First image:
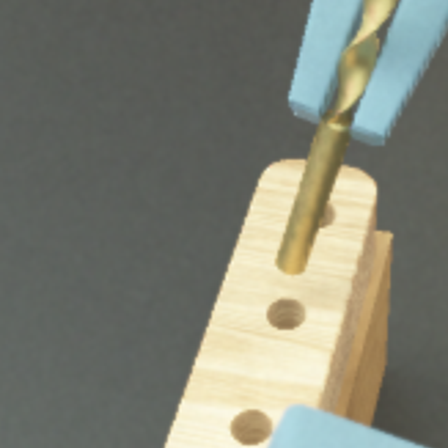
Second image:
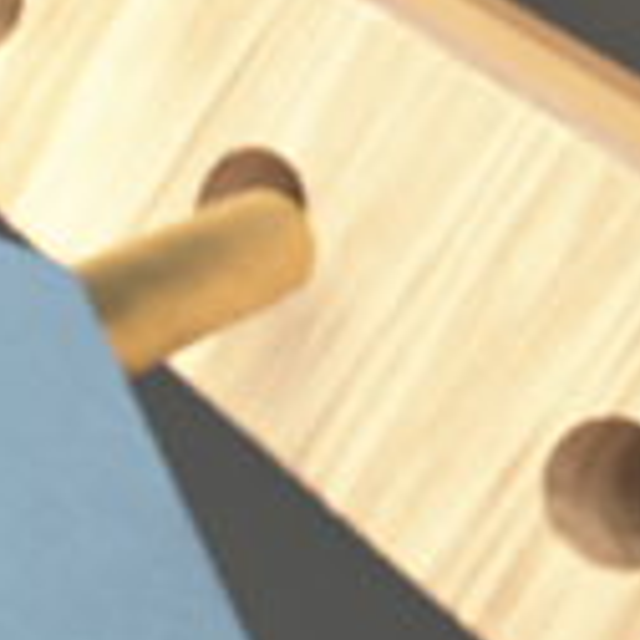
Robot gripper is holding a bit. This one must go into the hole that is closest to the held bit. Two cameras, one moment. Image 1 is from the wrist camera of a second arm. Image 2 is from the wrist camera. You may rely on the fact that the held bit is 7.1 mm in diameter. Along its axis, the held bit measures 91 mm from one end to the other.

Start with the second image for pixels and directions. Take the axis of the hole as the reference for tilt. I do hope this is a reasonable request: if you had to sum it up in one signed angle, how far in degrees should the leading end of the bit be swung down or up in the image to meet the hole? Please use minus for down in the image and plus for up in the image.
-17°

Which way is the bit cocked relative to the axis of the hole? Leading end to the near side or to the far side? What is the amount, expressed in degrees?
far side, 8 deg

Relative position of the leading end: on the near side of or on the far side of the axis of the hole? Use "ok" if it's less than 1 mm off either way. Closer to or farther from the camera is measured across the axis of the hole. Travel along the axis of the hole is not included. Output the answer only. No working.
near side

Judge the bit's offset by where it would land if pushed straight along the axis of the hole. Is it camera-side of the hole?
Yes.

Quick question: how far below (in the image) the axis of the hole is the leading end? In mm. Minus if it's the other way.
+1.8

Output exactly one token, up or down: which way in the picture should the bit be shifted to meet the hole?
up

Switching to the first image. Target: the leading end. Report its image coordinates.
[289, 267]

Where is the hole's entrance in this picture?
[286, 314]

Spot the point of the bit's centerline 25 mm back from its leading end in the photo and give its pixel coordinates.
[318, 178]

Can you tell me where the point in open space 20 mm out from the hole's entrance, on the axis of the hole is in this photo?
[283, 256]

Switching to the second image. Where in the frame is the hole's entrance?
[249, 209]

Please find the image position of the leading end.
[270, 242]

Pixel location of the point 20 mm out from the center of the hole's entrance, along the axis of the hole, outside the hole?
[82, 166]

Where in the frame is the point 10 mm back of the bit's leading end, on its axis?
[197, 275]

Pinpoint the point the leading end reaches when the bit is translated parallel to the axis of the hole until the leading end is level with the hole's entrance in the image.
[330, 257]

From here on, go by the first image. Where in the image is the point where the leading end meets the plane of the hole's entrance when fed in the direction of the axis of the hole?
[290, 289]

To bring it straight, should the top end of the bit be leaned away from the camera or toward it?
Lean it 10 degrees toward the camera.
